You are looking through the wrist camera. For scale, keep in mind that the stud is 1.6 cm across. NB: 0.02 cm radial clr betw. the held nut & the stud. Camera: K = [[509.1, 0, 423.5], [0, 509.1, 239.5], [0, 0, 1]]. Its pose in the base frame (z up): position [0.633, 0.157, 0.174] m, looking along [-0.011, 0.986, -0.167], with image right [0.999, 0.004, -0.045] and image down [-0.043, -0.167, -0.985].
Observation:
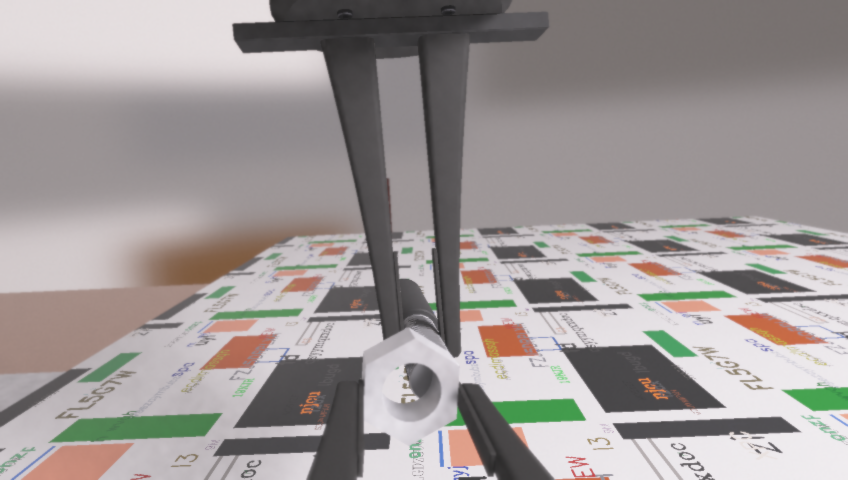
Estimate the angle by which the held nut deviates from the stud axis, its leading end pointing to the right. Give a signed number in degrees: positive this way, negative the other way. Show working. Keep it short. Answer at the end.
Leading end at (405, 376)
10 mm back along its center line: (410, 388)
If it were straight, that would be at (408, 389)
The difference has a component of 2.1 px to the right
At about 3.63 px/mm, that's 2.1 / 3.63 = 0.6 mm
Its tail end leans asin(0.6 / 10) = 3° that way, so its leading end points to the left
=> -3
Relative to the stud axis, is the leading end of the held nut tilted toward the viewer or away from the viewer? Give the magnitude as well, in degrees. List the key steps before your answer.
Leading end at (405, 376)
10 mm back along its center line: (410, 388)
If it were straight, that would be at (408, 389)
The difference has a component of 1.0 px toward the viewer
At about 3.44 px/mm, that's 1.0 / 3.44 = 0.3 mm
Its tail end leans asin(0.3 / 10) = 2° that way, so its leading end points away from the viewer
=> Away, 2°
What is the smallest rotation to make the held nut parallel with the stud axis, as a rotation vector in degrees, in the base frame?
[2, 0, -3]
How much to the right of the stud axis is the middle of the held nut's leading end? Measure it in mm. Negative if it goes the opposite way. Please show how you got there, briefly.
Leading end at (405, 376), stud at (434, 379)
Gap along the axis ≈ 2.5 mm
Pushed straight on, it lands at (404, 373)
Its miss has a component of 26.6 px to the left
Scale that way ≈ 3.32 px/mm
Offset = 26.6 / 3.32 = 8.0 mm
=> -8.0
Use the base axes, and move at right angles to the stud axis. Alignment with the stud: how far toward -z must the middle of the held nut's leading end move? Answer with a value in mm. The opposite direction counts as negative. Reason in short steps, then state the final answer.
Move to the right ≈ 8.0 mm, along [0.96, 0.14, 0.23]
Move away from the viewer ≈ 4.8 mm, along [0.23, -0.02, -0.97]
z: 8.0 × 0.23 + 4.8 × -0.97 = -2.8 mm
=> 2.8
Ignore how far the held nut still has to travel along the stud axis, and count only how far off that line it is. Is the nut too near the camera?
Yes
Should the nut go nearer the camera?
No
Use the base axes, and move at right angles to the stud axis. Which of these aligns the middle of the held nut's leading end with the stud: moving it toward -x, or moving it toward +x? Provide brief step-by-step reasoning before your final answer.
Move to the right ≈ 8.0 mm, along [0.96, 0.14, 0.23]
Move away from the viewer ≈ 4.8 mm, along [0.23, -0.02, -0.97]
x: 8.0 × 0.96 + 4.8 × 0.23 = 8.8 mm
=> +x
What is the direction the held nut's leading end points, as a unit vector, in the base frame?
[-0.18, 0.98, -0.10]
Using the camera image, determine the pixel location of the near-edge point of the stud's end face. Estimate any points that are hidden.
(427, 357)
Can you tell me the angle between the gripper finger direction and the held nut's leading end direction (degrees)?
4°
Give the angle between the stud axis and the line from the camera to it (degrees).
23°
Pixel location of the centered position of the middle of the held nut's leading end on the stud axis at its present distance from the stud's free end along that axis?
(435, 382)
